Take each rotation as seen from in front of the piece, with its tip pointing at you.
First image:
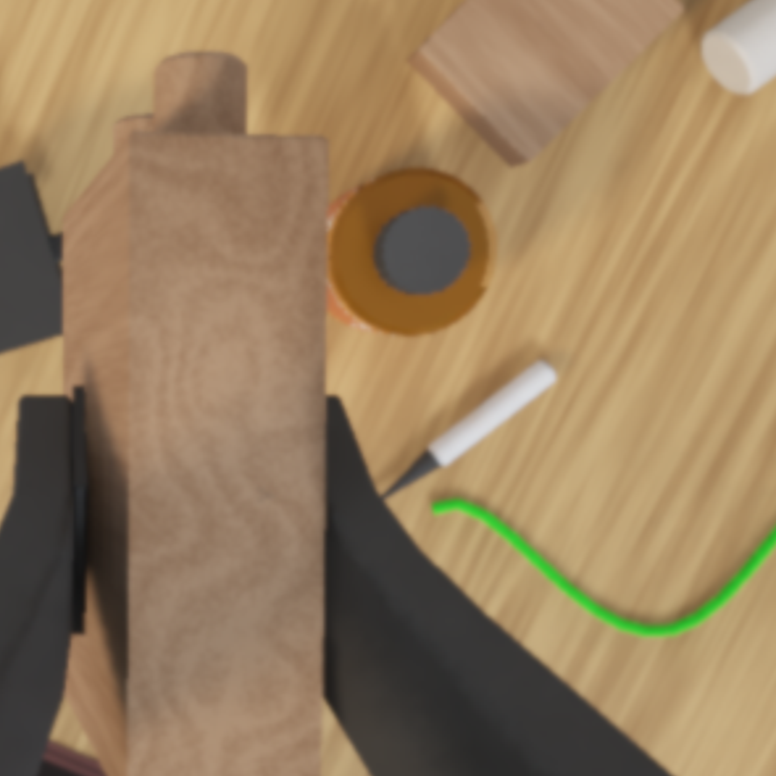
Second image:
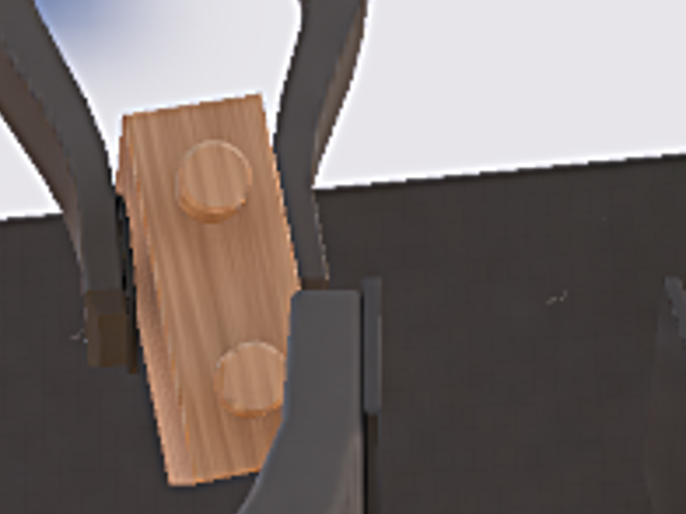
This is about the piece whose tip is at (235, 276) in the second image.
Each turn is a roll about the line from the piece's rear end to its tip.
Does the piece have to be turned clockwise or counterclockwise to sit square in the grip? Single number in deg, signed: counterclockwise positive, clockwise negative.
-7.0
